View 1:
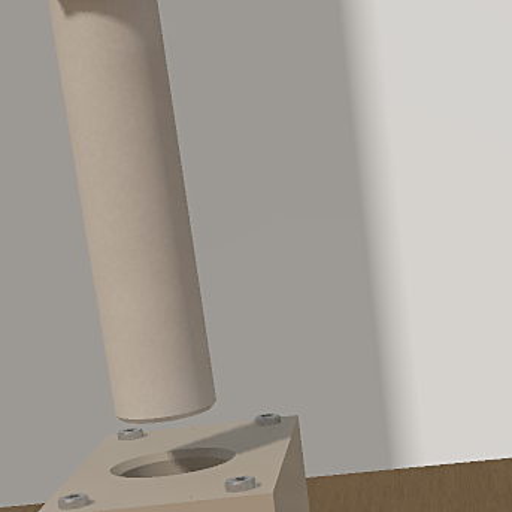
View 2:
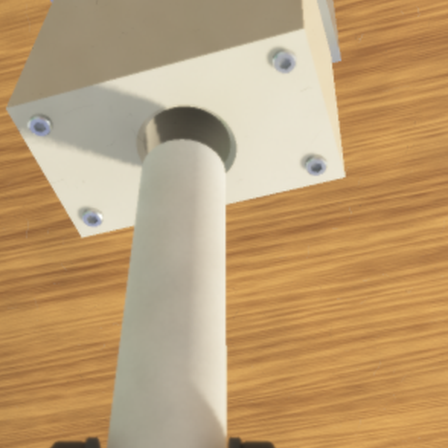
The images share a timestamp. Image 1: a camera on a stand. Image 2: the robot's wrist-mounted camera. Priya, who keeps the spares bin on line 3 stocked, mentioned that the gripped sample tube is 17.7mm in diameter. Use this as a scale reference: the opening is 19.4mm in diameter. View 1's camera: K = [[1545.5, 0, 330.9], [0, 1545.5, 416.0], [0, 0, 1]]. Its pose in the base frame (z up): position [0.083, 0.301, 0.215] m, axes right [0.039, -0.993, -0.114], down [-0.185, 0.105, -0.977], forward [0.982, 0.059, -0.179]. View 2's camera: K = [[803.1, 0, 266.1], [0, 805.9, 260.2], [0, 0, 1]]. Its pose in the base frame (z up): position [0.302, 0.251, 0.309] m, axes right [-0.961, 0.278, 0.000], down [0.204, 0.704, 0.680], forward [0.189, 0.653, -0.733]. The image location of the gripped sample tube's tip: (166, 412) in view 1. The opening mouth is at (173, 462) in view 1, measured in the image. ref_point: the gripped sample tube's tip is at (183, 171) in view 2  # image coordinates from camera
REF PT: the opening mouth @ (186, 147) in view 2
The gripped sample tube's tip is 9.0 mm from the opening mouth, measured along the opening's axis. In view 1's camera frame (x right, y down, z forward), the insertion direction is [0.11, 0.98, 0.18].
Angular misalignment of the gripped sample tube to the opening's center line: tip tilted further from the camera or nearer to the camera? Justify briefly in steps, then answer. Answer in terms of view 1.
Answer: If it were straight, the gripped sample tube would be seen about 81° from end-on
It's seen about 79° from end-on
Its tail end leans 81 - 79 = 2° nearer to the camera, so its tip points further from the camera
Answer: Further

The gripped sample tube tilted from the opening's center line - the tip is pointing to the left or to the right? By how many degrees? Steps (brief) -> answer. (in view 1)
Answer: Tip at (166, 412)
50 mm back along its center line: (121, 123)
If it were straight, that would be at (127, 122)
The difference has a component of 5.3 px to the left
At about 5.98 px/mm, that's 5.3 / 5.98 = 0.9 mm
Its tail end leans asin(0.9 / 50) = 1° that way, so its tip points to the right
Answer: Right, 1°
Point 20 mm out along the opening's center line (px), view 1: (157, 350)
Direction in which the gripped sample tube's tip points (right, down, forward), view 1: [0.13, 0.97, 0.22]
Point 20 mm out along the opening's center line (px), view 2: (179, 204)
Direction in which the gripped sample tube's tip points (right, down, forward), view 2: [-0.04, -0.68, 0.73]
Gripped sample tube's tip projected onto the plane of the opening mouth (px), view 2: (186, 147)
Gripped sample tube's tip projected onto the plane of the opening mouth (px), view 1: (173, 462)
